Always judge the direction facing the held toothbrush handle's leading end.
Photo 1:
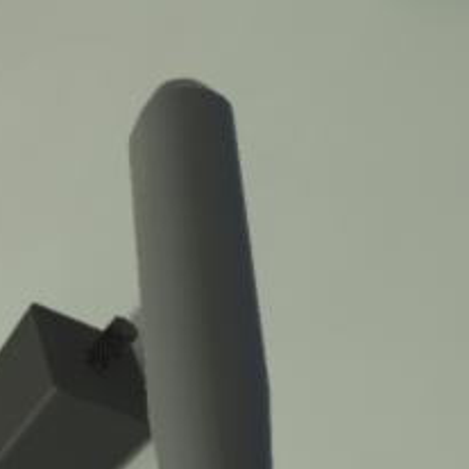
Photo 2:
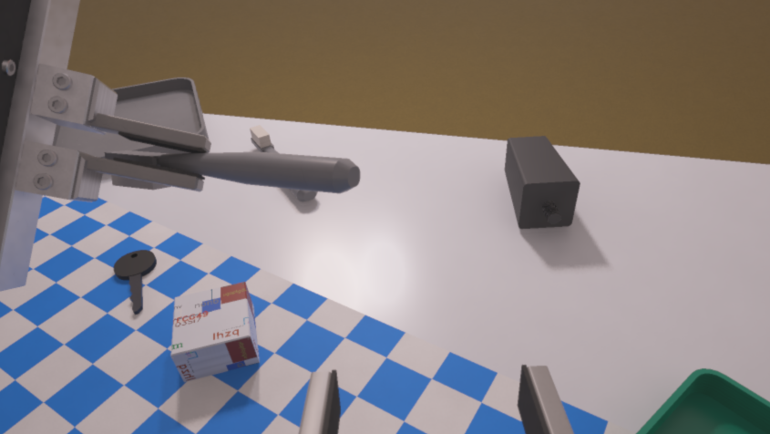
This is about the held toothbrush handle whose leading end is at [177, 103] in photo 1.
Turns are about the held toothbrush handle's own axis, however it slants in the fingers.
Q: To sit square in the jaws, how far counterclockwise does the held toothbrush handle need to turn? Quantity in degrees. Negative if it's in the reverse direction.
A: -17.3
